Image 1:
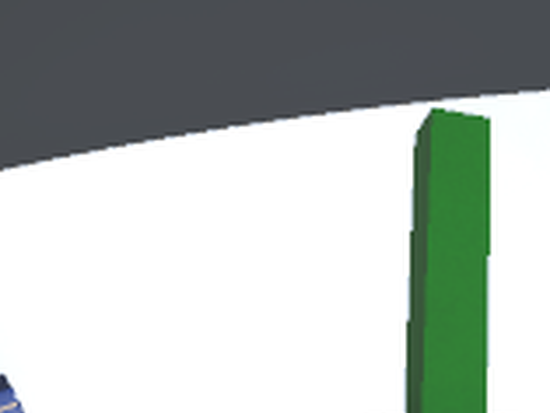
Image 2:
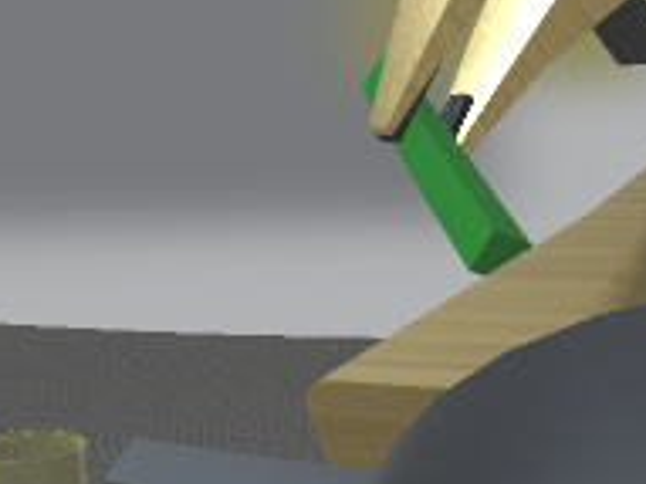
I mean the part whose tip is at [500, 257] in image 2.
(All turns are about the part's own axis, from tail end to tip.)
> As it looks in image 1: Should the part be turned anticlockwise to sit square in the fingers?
Yes
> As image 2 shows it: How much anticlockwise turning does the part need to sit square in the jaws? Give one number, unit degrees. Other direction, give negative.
-18
